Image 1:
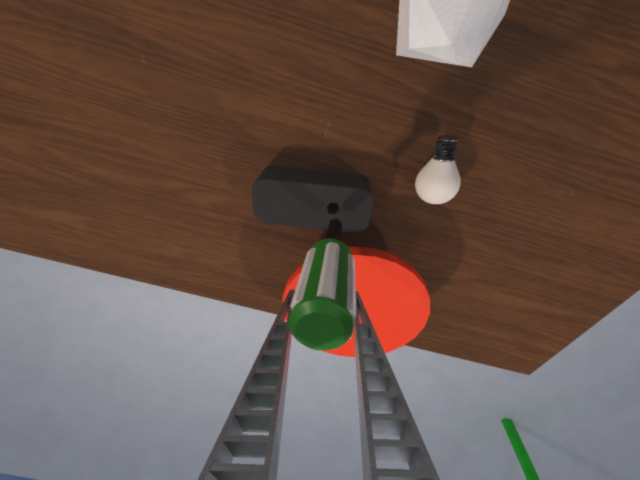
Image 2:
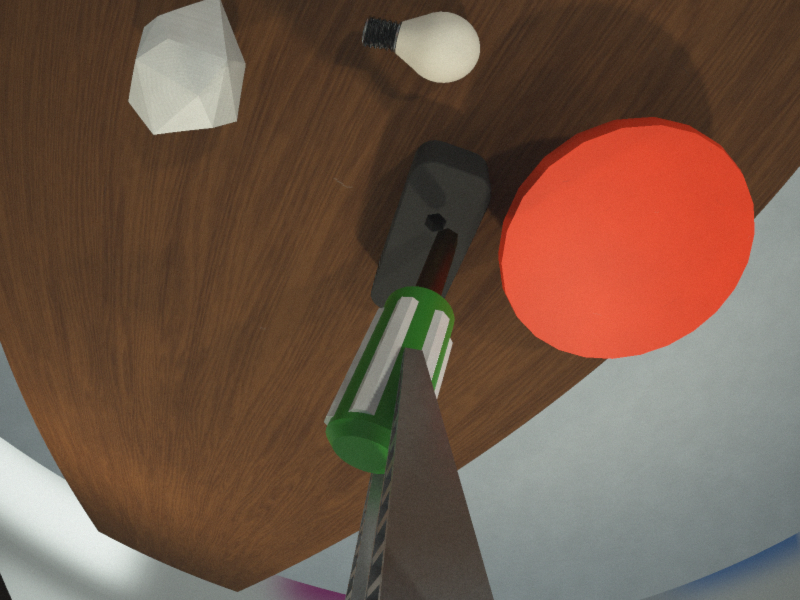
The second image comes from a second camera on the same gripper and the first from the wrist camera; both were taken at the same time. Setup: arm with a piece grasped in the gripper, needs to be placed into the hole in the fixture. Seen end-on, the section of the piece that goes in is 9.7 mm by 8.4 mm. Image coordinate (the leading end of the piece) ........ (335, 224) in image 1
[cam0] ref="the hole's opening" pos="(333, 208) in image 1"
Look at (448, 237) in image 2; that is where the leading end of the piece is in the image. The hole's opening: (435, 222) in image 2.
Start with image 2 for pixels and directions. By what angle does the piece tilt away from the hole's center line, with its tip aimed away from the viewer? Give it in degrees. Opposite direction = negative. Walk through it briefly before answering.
If it were straight, the piece would be seen about 32° from end-on
It's seen about 33° from end-on
Its back end leans 33 - 32 = 1° away from the viewer, so its tip points toward the viewer
Answer: -1
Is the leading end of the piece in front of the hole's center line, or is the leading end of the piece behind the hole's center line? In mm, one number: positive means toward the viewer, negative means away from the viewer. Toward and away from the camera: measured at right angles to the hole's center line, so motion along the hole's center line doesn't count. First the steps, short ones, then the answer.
Image 2: tip at (448, 237), hole at (435, 222)
Image 1: tip at (335, 224), hole at (333, 208)
Let g be the gap along the axis, d the offset away from image 2's camera, and s the offset to the right in image 2
s ≈ 5.9 mm
In image 2 it looks 5.5 mm out along the axis: 0.5 g + 0.87 d - 0.03 s = 5.5
In image 1 it looks 2.3 mm across the axis (right is positive): -0.97 d + 0.23 s = 2.3
Solving: g = 13.0 mm, d = -1.0 mm
Answer: 1.0
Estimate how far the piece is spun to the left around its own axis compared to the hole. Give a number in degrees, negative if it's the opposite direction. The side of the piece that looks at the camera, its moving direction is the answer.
19
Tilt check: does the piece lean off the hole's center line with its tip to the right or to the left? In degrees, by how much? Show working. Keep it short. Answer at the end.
Tip at (448, 237)
50 mm back along its center line: (419, 313)
If it were straight, that would be at (443, 316)
The difference has a component of 23.8 px to the left
At about 3.02 px/mm, that's 23.8 / 3.02 = 7.9 mm
Its back end leans asin(7.9 / 50) = 9° that way, so its tip points to the right
Answer: right, 9°
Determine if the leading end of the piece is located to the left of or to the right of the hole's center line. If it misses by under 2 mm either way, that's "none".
right
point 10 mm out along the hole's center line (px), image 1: (332, 215)
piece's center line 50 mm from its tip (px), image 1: (330, 258)
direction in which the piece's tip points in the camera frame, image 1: [0.10, -0.41, 0.90]
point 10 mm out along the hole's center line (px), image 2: (434, 234)
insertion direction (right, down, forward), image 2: [0.13, -0.64, 0.76]
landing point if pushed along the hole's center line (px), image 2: (448, 222)
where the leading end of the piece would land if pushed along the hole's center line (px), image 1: (335, 215)
